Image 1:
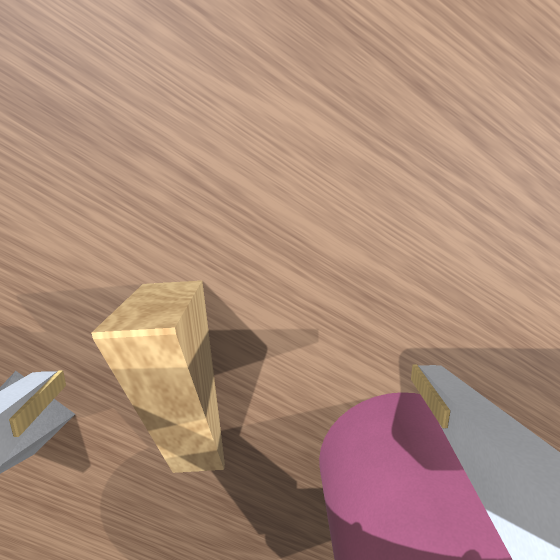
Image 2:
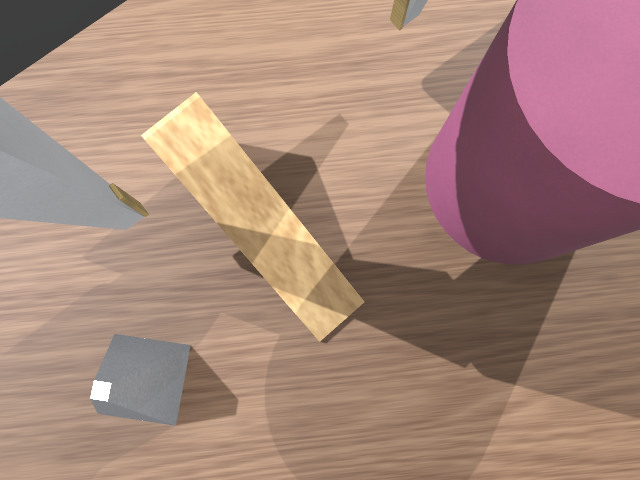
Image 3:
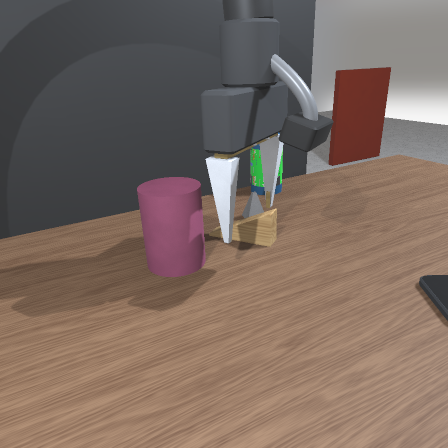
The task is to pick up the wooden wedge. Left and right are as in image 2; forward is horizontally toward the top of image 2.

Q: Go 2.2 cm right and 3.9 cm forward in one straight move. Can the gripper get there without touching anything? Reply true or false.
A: false
